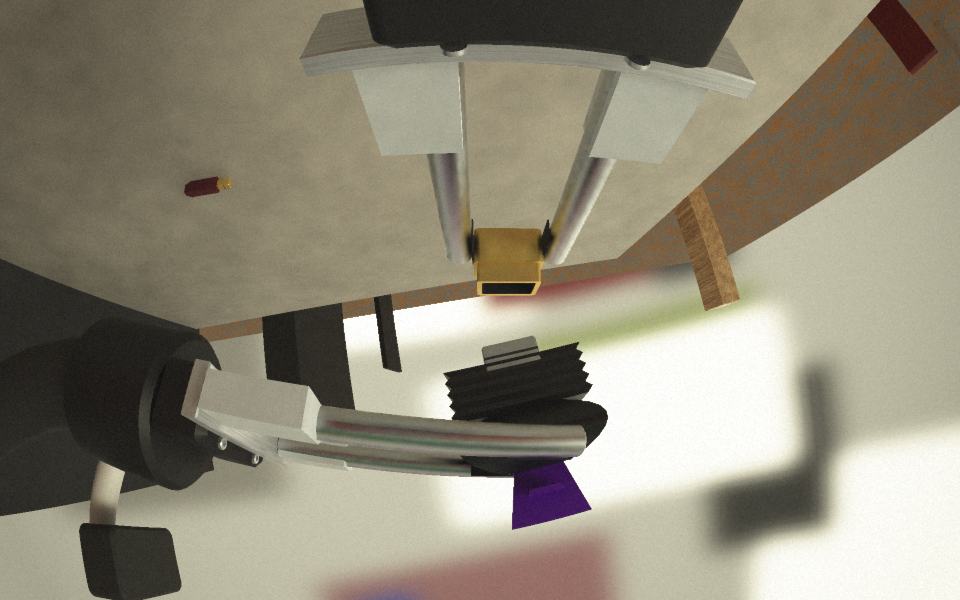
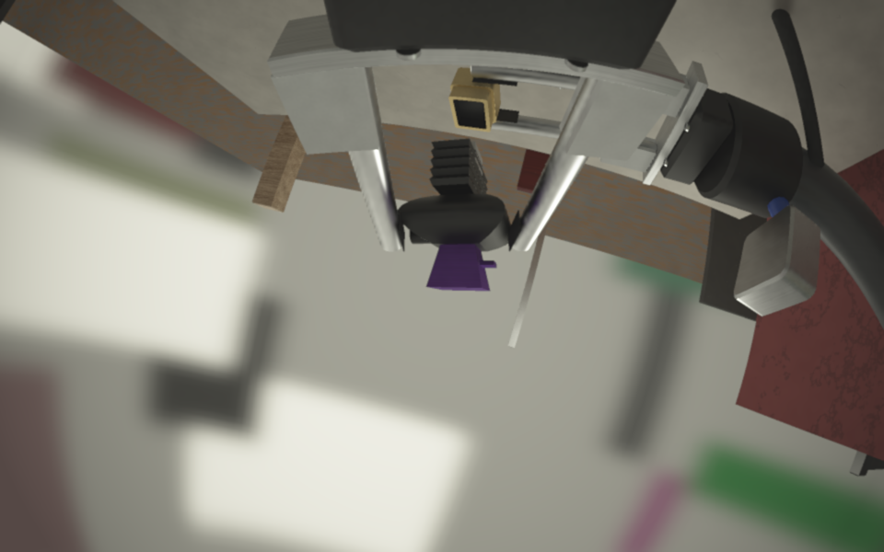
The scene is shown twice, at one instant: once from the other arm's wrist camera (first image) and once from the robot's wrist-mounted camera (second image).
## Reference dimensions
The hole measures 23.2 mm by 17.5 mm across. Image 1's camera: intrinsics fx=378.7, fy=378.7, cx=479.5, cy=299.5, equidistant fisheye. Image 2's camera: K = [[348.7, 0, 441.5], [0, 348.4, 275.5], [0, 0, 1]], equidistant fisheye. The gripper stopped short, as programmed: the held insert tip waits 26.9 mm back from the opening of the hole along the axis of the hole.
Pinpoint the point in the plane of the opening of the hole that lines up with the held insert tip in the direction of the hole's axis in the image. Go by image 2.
(475, 114)
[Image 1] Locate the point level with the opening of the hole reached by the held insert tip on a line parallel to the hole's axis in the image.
(507, 286)
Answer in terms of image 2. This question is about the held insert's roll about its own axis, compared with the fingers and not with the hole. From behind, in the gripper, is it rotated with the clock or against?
against
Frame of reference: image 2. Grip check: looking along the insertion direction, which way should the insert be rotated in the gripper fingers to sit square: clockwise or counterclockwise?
Clockwise
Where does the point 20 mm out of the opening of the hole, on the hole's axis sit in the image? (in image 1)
(508, 332)
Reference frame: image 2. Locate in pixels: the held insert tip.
(463, 151)
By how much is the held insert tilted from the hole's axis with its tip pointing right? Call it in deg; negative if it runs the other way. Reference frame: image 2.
-15.2
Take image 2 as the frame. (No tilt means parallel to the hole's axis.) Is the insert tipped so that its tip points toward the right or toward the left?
Its tip points toward the left.
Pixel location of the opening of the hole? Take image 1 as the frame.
(507, 288)
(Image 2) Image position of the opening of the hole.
(470, 114)
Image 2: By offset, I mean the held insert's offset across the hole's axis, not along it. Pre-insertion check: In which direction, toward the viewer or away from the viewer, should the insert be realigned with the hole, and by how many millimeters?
Away from the viewer, 1 mm
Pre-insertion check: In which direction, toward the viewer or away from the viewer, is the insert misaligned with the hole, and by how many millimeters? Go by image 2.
Toward the viewer, 1 mm
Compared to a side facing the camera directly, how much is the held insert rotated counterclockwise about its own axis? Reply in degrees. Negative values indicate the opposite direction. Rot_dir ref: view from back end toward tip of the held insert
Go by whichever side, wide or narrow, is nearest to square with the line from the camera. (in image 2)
12.4
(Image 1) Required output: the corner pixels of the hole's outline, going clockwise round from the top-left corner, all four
(481, 282), (536, 282), (530, 294), (481, 294)
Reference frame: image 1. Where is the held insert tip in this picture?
(508, 347)
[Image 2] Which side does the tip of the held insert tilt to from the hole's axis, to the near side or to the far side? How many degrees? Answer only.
7.5° to the near side
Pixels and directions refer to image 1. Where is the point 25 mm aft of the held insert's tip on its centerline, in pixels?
(522, 404)
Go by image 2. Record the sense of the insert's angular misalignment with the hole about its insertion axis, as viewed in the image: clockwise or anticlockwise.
anticlockwise
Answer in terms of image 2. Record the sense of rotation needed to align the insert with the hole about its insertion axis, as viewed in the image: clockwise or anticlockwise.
clockwise
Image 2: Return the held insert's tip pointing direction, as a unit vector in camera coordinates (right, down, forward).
[0.03, -1.00, 0.08]
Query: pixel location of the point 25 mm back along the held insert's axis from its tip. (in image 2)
(462, 195)
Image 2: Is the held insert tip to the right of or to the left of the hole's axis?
right
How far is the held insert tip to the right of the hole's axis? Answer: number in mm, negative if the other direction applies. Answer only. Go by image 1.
0
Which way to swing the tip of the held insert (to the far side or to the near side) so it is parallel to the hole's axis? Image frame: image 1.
near side
